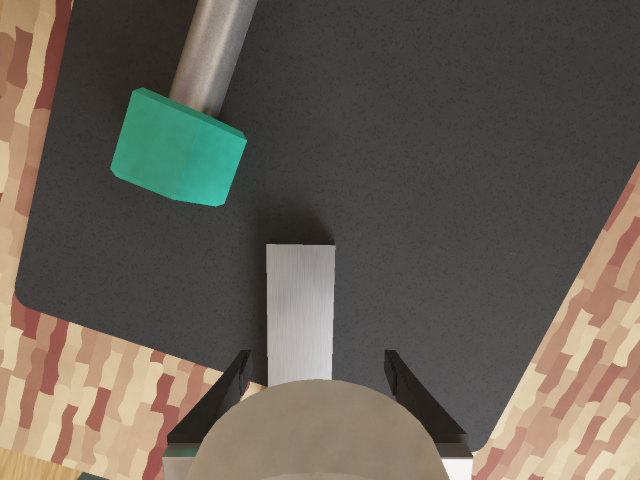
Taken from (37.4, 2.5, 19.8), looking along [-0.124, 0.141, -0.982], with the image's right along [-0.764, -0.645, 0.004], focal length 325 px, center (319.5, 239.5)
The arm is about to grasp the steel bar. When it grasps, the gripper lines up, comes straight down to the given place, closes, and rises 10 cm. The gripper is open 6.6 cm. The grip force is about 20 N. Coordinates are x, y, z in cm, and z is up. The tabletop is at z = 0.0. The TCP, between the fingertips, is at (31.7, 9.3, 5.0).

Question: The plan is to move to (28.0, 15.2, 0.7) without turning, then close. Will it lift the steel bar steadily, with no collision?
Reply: No

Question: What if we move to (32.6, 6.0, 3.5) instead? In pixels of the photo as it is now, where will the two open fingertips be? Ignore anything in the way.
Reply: (284, 289) and (408, 289)

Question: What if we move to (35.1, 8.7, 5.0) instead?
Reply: (203, 308) and (339, 308)
